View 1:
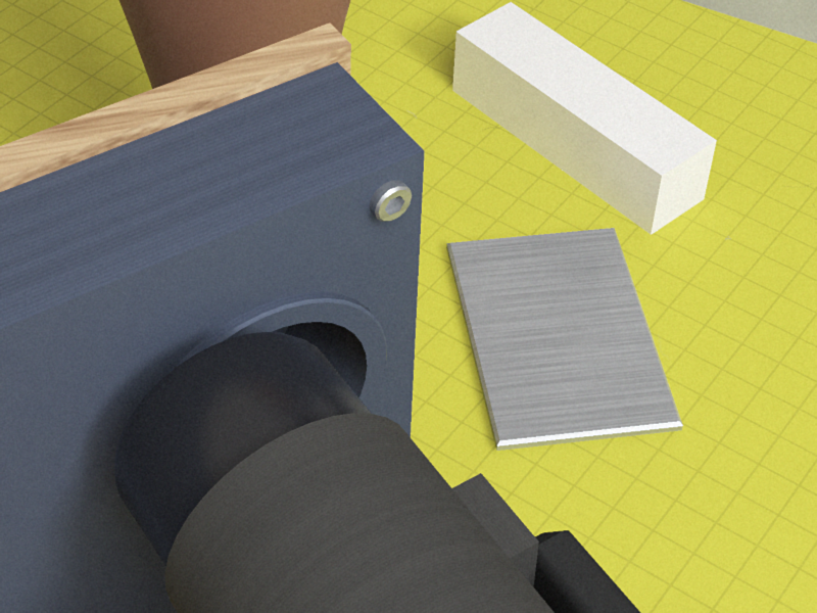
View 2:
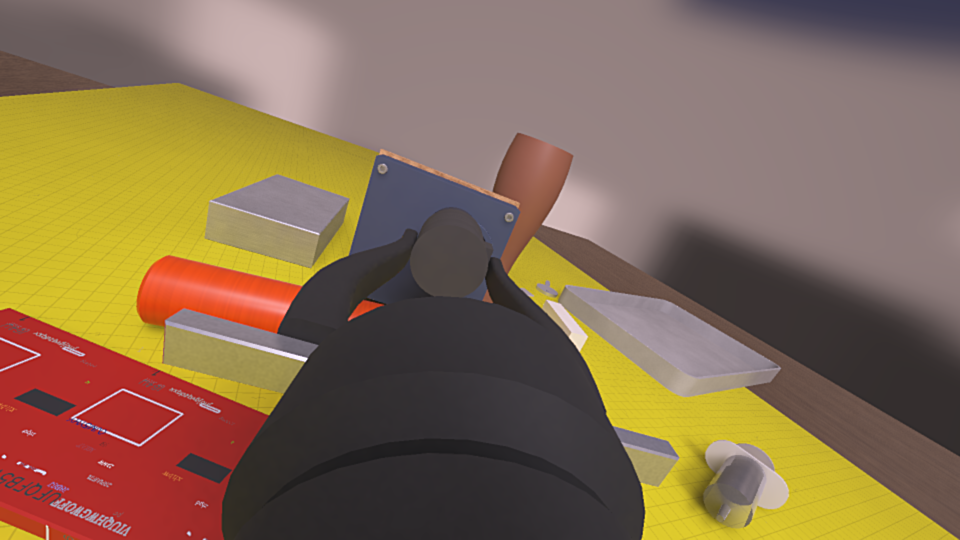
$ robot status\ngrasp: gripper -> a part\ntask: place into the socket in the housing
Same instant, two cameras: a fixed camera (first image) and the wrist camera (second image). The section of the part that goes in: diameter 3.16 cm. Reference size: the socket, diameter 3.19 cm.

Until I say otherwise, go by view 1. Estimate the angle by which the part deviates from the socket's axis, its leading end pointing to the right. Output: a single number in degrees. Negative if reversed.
0
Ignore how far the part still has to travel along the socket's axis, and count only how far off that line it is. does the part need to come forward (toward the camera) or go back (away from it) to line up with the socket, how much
back, 11.8 mm
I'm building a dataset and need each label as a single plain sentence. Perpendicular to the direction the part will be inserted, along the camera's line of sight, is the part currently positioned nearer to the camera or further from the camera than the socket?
It is positioned nearer to the camera.
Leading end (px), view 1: [220, 422]
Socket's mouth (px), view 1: [268, 412]
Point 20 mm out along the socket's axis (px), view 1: [346, 513]
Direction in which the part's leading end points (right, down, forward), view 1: [-0.55, -0.62, 0.56]
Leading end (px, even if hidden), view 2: [451, 233]
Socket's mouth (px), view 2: [461, 250]
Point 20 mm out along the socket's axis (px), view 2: [461, 260]
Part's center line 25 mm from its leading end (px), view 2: [450, 244]
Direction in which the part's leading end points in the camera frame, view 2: [-0.03, -0.37, 0.93]
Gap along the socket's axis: 4.7 mm
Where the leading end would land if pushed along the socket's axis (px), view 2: [452, 231]
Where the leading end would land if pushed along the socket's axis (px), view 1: [203, 398]
